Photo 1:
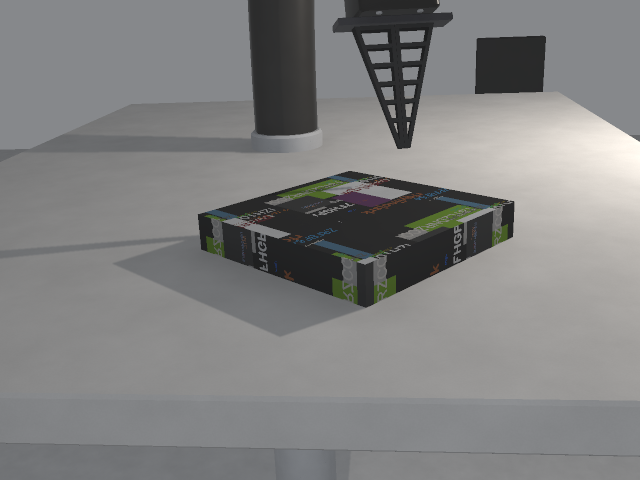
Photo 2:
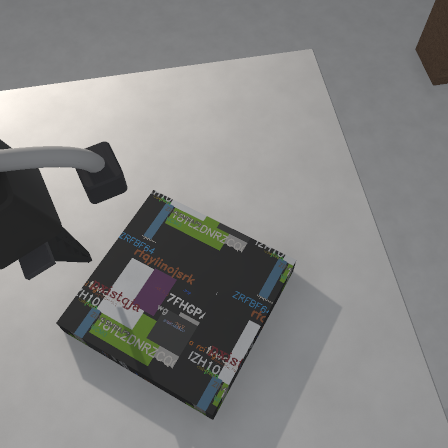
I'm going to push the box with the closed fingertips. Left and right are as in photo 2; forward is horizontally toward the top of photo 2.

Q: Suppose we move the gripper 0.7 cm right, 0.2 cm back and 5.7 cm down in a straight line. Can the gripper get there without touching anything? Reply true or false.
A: false
